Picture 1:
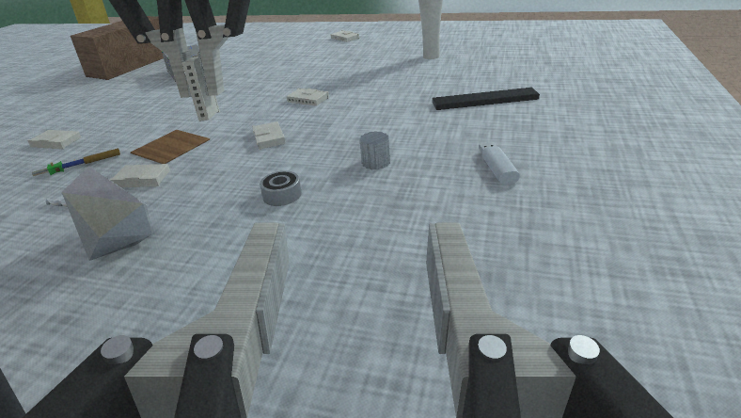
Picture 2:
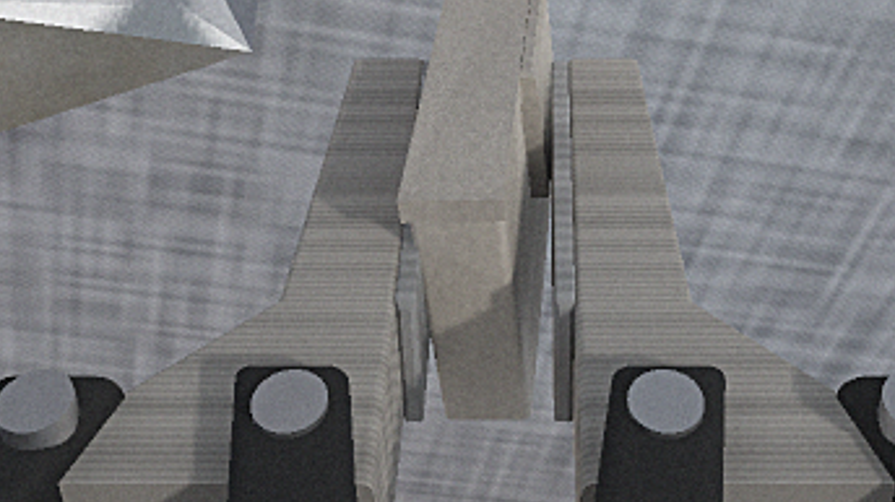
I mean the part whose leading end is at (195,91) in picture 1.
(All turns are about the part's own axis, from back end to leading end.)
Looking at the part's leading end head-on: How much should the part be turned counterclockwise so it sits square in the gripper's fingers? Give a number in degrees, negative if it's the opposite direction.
-4.1
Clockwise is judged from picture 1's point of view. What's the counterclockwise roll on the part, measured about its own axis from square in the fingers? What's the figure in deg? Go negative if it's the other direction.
4.1
